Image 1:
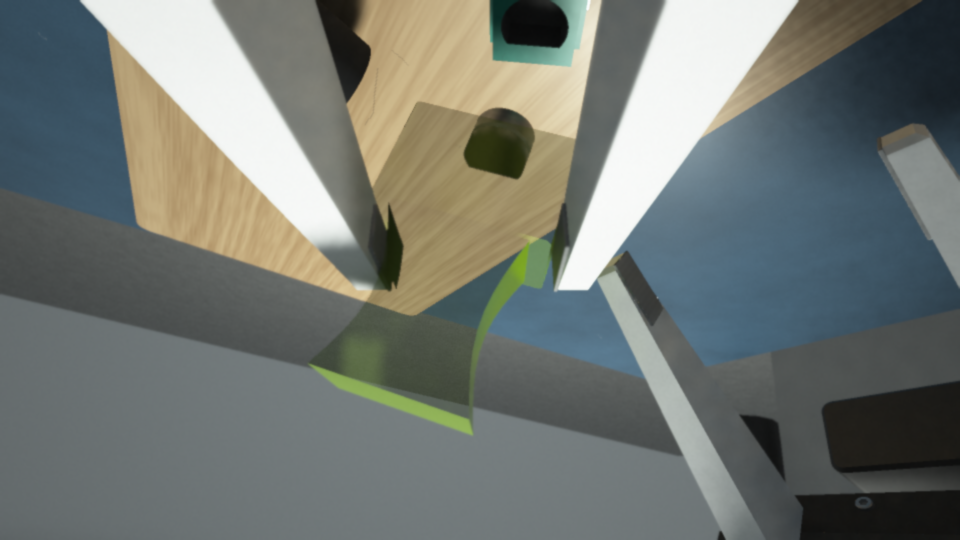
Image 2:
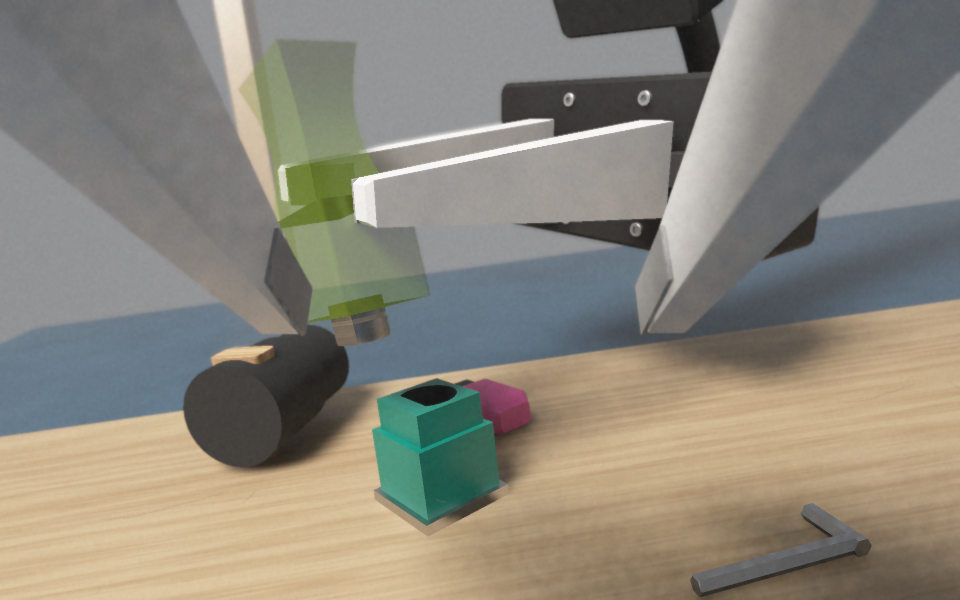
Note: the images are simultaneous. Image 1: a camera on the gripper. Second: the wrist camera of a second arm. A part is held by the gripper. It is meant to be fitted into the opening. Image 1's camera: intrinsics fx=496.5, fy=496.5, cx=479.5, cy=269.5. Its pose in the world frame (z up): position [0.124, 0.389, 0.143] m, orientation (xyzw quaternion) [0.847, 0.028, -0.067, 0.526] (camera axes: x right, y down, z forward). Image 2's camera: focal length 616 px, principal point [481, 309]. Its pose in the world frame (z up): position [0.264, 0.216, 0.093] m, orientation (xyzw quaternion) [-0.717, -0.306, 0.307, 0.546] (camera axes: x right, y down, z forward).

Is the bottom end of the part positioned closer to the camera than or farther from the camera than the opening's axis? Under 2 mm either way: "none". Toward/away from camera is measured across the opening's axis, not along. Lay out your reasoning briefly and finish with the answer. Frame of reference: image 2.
Image 2: leading end at [362, 341], opening at [427, 395]
Image 1: leading end at [506, 129], opening at [534, 28]
Let g be the gap along the axis, d the offset away from image 2's camera, and s the offset to the right in image 2
s ≈ -15.6 mm
In image 2 it looks 17.0 mm out along the axis: 0.94 g + 0.34 d + 0.02 s = 17.0
In image 1 it looks -3.6 mm across the axis (right is positive): -0.9 d + 0.44 s = -3.6
Solving: g = 19.7 mm, d = -3.6 mm
Final answer: closer
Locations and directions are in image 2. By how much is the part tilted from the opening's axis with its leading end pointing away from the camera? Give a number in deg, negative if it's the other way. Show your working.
If it were straight, the part would be seen about 76° from end-on
It's seen about 85° from end-on
Its tail end leans 85 - 76 = 9° farther from the camera, so its leading end points closer to the camera
Final answer: -9
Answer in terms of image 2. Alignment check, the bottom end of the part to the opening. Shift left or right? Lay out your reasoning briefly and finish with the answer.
Leading end at [362, 341], opening at [427, 395]
Gap along the axis ≈ 19.6 mm
Pushed straight in, it lands at [373, 408]
Its miss has a component of 55.8 px left
Scale that way ≈ 3.57 px/mm
Offset = 55.8 / 3.57 = 15.6 mm
Final answer: right
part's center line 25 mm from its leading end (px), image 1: [475, 205]
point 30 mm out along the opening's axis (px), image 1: [521, 118]
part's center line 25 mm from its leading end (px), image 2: [340, 251]
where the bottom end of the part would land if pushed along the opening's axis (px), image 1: [515, 76]
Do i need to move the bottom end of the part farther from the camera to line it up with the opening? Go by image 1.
no
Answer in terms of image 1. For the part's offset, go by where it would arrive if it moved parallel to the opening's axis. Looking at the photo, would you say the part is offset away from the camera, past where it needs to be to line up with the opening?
Yes
